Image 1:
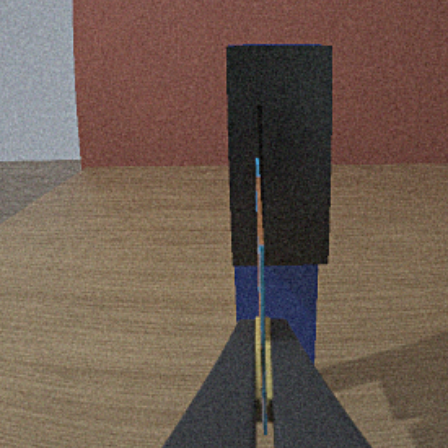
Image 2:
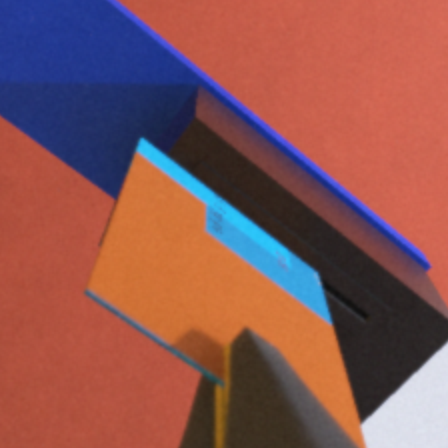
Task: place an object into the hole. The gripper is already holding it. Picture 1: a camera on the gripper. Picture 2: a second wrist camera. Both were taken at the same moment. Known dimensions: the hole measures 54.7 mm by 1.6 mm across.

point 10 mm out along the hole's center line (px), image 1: (261, 183)
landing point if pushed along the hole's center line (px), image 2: (232, 207)
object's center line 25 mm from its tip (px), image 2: (233, 246)
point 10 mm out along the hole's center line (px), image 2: (291, 273)
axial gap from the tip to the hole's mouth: 1.5 mm
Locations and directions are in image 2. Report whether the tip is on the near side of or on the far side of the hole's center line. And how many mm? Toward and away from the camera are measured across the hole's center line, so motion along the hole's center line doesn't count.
15.1 mm to the near side
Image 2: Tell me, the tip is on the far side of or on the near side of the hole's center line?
near side
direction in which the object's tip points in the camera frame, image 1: [-0.04, -0.24, 0.97]
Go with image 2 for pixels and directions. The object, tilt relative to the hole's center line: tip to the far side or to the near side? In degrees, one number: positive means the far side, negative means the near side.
-0.4
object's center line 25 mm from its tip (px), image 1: (259, 249)
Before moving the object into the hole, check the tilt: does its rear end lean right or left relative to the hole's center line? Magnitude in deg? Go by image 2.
0.2° left
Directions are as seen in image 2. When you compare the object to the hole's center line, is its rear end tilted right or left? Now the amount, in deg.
0.2° left
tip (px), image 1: (258, 224)
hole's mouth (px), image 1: (261, 176)
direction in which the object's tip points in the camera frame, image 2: [0.00, -0.49, 0.87]
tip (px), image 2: (232, 209)
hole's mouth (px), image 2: (287, 257)
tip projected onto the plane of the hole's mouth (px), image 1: (258, 223)
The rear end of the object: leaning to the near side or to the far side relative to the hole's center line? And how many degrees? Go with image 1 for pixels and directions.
0.1° to the near side
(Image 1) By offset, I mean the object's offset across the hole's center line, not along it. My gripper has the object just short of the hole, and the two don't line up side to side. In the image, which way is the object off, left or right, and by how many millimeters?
Left, 1.7 mm
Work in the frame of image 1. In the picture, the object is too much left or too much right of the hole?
Too much left
